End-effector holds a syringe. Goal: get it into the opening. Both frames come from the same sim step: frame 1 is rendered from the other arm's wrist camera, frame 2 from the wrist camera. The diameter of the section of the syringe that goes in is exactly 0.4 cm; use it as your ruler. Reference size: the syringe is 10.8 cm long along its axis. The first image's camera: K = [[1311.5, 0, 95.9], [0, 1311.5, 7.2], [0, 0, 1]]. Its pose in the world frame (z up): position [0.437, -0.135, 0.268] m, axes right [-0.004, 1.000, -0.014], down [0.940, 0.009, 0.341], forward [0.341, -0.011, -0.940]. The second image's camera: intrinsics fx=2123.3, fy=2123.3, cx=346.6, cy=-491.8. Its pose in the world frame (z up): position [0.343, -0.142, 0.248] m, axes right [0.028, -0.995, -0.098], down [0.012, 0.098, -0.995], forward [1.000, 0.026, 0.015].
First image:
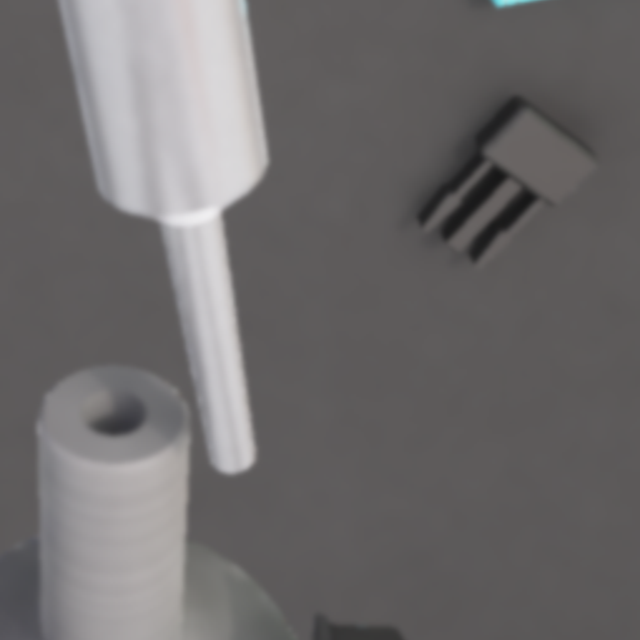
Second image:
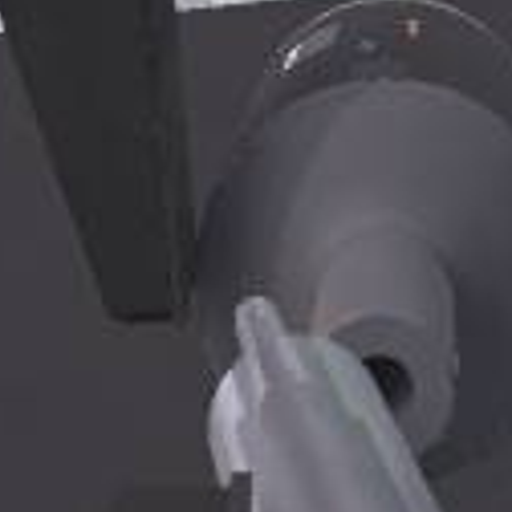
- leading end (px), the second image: (256, 318)
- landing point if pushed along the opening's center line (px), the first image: (231, 476)
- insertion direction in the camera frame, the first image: [0.00, 0.91, 0.42]
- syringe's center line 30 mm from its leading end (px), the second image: (308, 457)
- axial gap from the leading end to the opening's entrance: 1.8 mm

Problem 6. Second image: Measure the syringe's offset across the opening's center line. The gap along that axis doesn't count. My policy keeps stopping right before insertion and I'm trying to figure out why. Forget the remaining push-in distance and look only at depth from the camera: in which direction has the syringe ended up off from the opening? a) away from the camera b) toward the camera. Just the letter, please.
b

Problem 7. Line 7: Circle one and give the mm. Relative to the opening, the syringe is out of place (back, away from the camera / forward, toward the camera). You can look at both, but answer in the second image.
Forward, toward the camera, 4.0 mm

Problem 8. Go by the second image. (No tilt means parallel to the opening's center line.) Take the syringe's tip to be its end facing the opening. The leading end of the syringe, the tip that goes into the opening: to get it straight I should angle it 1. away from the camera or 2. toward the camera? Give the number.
2

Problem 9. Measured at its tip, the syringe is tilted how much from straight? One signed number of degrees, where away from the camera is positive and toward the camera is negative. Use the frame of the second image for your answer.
+2°
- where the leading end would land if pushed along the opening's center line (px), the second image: (258, 311)
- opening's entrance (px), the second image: (379, 390)

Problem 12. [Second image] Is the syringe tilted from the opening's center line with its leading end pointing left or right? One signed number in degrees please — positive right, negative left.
-10
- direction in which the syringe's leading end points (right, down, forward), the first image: [0.18, 0.90, 0.40]
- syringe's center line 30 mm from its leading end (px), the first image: (167, 86)
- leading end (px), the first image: (232, 456)

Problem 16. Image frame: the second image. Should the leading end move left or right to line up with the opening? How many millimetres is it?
right, 9.8 mm

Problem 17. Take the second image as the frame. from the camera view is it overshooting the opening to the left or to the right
to the left
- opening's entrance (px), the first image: (113, 412)

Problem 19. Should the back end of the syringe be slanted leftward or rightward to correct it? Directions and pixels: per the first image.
It should be slanted rightward.

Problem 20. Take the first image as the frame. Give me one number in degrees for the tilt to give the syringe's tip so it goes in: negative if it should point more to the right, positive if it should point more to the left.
+10°

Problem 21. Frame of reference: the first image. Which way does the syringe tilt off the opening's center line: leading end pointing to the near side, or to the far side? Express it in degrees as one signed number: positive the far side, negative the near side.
0

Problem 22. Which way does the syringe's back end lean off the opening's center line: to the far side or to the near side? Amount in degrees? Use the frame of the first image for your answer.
0°
